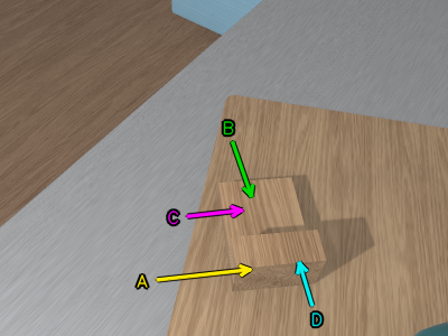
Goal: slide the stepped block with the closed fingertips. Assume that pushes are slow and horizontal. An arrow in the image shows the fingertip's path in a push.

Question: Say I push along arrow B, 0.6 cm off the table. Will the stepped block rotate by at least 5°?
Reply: No
